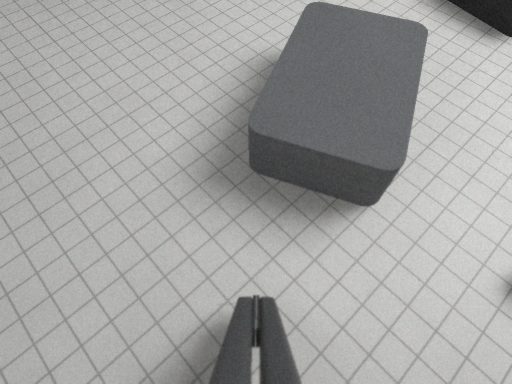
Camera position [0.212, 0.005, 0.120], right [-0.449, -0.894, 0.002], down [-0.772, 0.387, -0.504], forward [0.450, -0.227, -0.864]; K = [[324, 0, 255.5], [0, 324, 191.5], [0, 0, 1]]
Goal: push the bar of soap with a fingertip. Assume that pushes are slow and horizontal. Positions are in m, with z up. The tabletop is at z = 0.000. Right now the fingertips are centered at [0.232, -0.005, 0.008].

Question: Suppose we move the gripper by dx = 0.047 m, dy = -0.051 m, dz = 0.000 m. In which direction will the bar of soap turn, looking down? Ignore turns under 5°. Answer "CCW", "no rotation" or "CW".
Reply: no rotation

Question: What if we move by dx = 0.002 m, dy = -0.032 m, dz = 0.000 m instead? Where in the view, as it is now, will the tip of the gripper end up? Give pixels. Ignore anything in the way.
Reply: [333, 257]

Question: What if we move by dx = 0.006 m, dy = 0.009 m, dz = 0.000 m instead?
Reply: [223, 300]
